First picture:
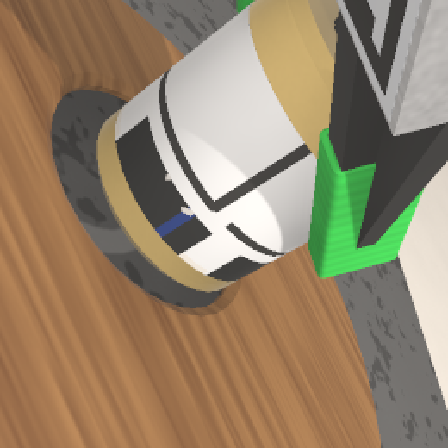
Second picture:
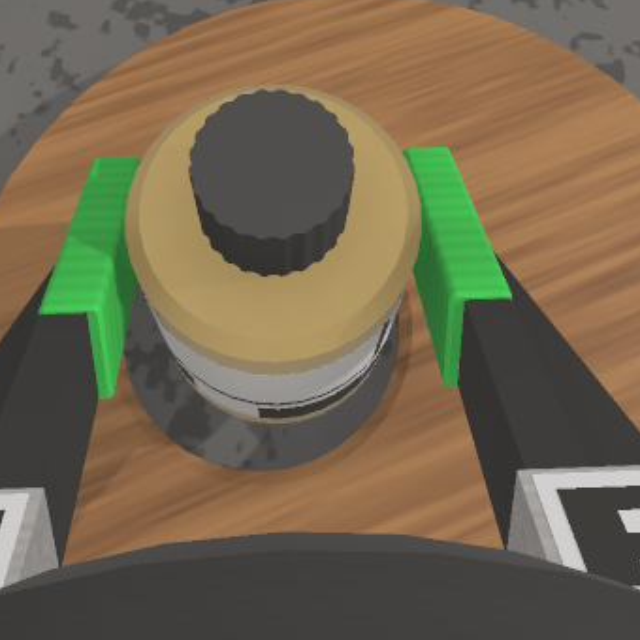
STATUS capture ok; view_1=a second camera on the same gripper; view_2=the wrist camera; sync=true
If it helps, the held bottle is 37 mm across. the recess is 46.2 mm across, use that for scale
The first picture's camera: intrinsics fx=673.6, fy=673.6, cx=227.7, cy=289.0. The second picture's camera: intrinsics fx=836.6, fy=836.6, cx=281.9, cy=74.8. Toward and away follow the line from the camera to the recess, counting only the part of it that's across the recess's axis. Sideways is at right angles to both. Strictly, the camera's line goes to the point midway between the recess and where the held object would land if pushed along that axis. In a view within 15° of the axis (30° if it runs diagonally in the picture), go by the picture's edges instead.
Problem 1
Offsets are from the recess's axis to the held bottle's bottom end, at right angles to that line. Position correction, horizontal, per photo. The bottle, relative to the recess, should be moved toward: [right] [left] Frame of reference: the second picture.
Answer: Left
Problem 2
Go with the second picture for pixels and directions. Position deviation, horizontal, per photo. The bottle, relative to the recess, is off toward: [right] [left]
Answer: Right
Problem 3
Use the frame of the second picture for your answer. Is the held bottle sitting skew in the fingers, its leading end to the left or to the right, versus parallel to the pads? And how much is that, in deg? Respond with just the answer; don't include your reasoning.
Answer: 0 degrees
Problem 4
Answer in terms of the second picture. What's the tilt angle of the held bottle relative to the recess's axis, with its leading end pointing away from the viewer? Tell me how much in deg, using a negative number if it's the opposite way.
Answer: 0
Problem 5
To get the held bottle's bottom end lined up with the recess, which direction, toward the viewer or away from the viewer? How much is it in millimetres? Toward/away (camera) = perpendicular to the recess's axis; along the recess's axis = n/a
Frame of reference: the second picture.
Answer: toward, 1.5 mm
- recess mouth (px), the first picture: (157, 191)
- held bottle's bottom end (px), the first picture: (166, 205)
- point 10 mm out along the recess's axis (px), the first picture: (197, 163)
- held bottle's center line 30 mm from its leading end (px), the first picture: (298, 117)
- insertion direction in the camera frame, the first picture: [-0.76, 0.42, 0.49]
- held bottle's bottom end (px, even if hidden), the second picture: (276, 307)
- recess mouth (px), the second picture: (260, 317)
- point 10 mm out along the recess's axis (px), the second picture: (259, 299)
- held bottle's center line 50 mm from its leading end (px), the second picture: (272, 179)
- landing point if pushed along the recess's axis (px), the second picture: (276, 307)
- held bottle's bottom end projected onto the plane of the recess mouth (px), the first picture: (166, 205)
